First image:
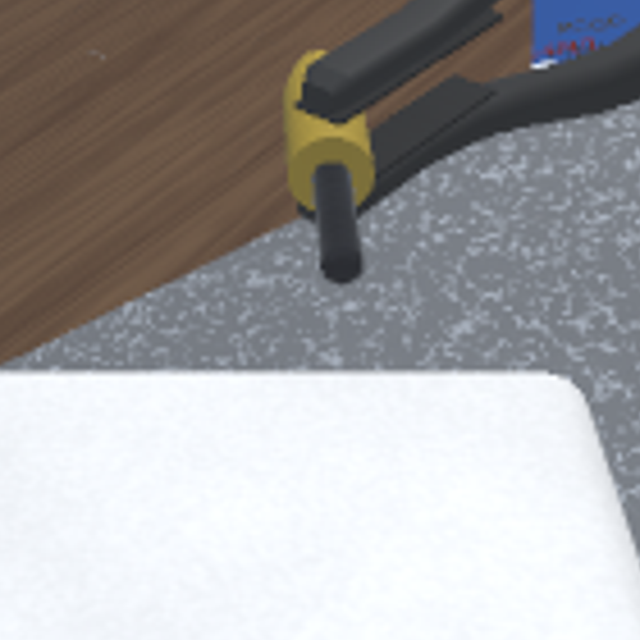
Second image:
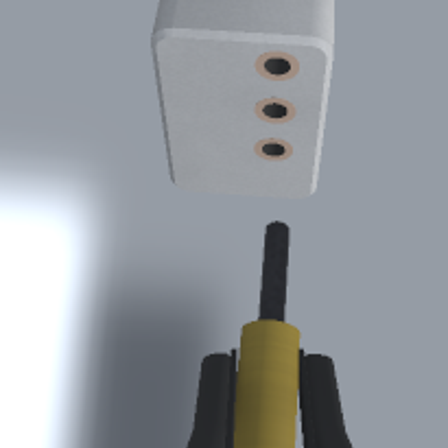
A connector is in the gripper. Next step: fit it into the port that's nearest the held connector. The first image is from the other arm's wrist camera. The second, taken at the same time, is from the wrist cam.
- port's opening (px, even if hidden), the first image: (327, 464)
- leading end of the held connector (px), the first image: (342, 269)
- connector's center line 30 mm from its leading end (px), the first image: (324, 122)
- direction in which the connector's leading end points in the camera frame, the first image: [0.00, 0.46, -0.89]
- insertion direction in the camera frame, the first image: [0.00, 0.46, -0.89]
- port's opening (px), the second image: (275, 110)
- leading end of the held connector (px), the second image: (277, 225)
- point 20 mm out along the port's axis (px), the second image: (268, 203)
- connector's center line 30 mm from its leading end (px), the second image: (265, 414)
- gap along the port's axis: 25.7 mm
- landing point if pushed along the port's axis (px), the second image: (286, 102)
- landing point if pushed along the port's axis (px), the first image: (364, 444)
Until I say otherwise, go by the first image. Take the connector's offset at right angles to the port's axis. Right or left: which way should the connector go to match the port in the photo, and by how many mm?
Left, 3.1 mm
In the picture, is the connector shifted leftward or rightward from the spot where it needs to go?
It's shifted rightward.
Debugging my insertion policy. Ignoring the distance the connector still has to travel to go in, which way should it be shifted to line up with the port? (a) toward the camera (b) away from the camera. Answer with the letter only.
b
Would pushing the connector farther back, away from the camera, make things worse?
No
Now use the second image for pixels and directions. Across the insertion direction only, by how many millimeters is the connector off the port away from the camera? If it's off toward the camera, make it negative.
-2.9 mm
